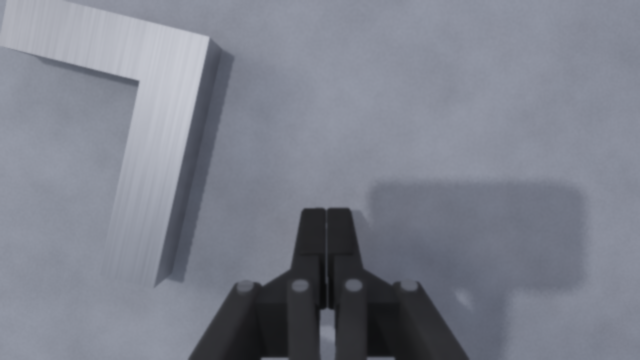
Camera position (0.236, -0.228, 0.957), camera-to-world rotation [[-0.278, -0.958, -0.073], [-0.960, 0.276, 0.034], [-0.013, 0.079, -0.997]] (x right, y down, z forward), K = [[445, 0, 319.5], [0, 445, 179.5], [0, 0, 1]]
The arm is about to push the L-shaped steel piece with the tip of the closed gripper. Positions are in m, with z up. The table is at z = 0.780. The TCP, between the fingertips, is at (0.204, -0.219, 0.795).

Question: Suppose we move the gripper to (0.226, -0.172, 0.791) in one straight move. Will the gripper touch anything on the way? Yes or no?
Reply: Yes
